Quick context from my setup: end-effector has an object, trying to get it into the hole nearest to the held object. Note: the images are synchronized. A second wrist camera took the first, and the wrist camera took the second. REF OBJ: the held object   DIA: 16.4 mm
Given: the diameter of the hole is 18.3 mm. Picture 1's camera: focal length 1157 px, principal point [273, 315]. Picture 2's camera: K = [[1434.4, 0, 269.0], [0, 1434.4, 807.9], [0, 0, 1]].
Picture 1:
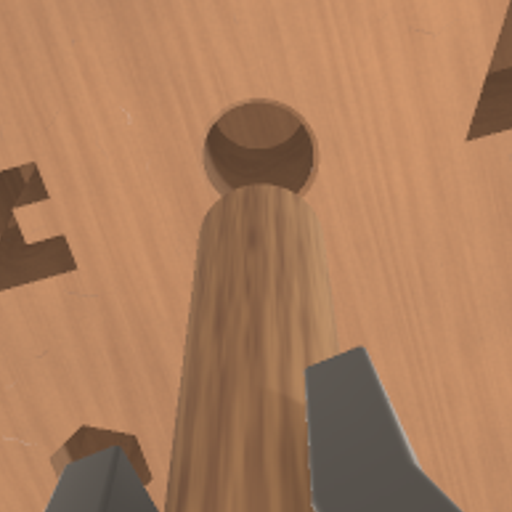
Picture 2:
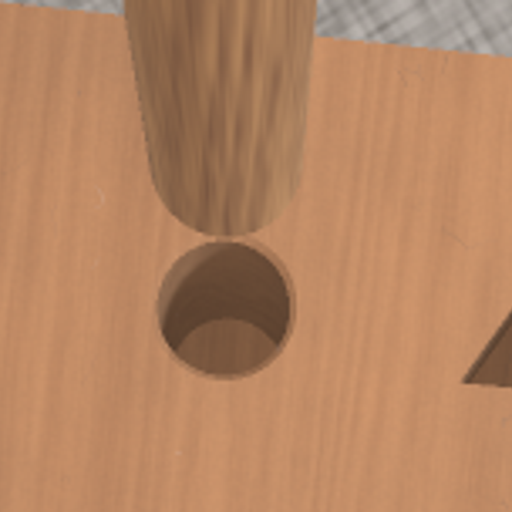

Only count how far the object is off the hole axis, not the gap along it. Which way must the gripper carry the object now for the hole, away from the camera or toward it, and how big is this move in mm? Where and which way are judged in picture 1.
Away from the camera, 2 mm.

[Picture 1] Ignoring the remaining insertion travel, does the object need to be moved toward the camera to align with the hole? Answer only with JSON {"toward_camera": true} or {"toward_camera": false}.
{"toward_camera": false}

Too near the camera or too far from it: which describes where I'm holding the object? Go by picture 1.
Too near the camera.
